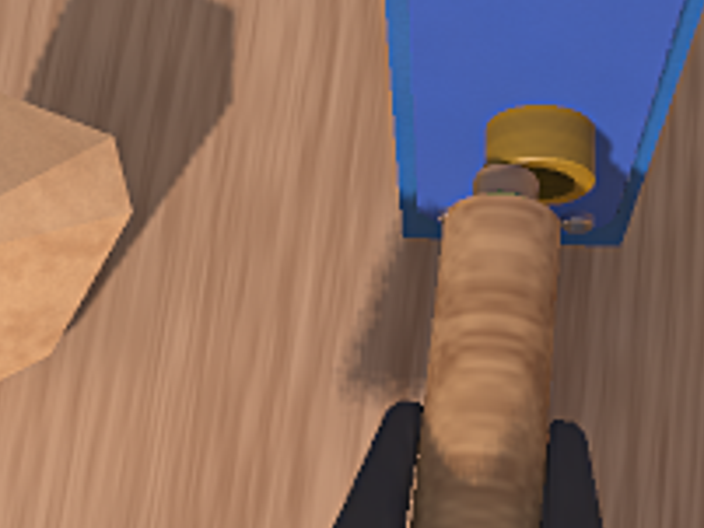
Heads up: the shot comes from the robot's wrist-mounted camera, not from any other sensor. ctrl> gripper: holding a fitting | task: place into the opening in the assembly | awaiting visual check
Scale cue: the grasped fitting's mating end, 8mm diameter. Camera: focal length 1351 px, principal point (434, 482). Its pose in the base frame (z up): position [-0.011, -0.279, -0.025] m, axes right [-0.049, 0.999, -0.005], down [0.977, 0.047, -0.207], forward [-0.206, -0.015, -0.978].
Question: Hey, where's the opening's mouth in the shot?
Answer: (538, 184)
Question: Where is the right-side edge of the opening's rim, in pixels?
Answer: (575, 185)
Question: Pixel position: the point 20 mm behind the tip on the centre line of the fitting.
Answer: (493, 328)
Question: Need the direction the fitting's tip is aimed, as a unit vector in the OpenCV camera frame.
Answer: [0.09, -0.94, 0.33]
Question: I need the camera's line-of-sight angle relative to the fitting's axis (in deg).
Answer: 58
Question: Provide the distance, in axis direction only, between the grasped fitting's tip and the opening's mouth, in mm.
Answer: 0.7
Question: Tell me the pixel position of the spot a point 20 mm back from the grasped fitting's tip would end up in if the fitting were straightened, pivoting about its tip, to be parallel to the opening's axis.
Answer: (499, 337)
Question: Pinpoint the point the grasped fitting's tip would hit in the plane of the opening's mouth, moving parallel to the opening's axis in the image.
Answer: (506, 175)
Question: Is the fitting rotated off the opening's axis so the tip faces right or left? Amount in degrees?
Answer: 2° right
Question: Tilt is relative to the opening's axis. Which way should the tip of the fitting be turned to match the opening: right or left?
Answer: Left
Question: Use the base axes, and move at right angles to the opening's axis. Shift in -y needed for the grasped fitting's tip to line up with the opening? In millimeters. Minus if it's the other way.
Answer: -4.1
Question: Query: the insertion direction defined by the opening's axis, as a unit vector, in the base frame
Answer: [-1.00, 0.00, 0.00]
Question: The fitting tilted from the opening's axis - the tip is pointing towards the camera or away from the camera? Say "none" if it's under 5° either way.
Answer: away
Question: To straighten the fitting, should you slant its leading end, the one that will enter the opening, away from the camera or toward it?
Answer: toward
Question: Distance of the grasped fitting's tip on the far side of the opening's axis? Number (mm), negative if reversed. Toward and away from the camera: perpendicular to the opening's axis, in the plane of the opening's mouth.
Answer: -2.2
